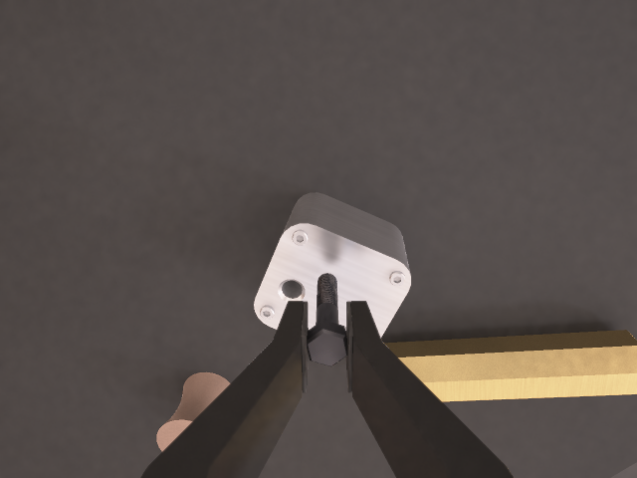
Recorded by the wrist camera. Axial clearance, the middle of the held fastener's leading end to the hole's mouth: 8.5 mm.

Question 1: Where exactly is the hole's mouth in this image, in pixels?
x=291, y=291
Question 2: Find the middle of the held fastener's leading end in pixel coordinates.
x=327, y=281
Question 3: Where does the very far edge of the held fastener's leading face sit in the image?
x=325, y=289
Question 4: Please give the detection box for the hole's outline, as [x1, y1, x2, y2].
[281, 282, 301, 300]
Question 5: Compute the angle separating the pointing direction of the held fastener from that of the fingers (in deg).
0 degrees
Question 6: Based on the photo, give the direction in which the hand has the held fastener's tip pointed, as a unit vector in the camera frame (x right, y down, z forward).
[0.00, -0.38, 0.92]
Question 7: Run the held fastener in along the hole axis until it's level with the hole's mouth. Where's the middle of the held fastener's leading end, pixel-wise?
x=329, y=268
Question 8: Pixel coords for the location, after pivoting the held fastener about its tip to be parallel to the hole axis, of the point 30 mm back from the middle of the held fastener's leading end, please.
x=317, y=343
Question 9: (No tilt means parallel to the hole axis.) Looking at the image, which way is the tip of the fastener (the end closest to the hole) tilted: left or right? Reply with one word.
left
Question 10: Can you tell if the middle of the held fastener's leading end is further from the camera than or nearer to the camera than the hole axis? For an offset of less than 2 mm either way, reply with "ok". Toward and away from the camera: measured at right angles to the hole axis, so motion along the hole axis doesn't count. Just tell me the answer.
nearer
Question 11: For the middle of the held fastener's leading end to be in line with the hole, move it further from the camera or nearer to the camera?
further
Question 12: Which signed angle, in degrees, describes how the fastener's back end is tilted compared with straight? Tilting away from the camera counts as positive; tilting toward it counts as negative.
-2°
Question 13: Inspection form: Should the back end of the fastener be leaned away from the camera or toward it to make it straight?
The back end should be leaned 2° away from the camera.
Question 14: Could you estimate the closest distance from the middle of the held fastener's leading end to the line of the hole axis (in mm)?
15.3 mm
